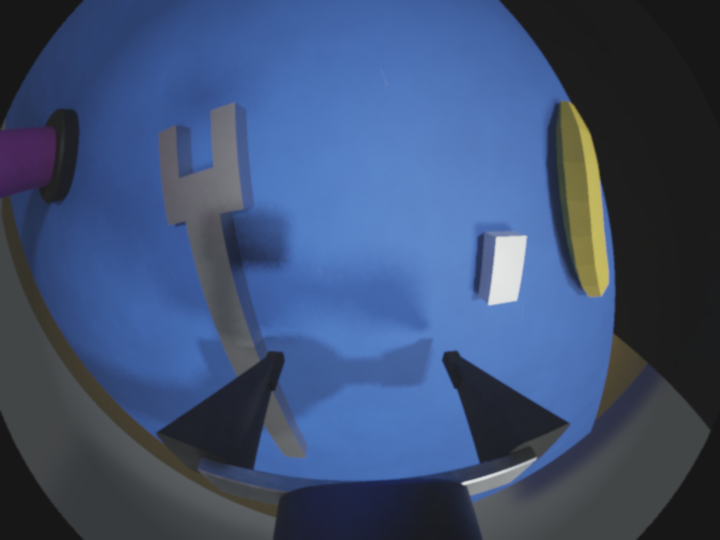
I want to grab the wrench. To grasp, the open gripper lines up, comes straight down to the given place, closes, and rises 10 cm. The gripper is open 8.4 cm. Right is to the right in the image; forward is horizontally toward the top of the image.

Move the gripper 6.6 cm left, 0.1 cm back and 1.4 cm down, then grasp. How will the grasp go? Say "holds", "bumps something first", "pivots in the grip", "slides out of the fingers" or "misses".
holds

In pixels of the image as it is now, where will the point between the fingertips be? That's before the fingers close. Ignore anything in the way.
[252, 340]
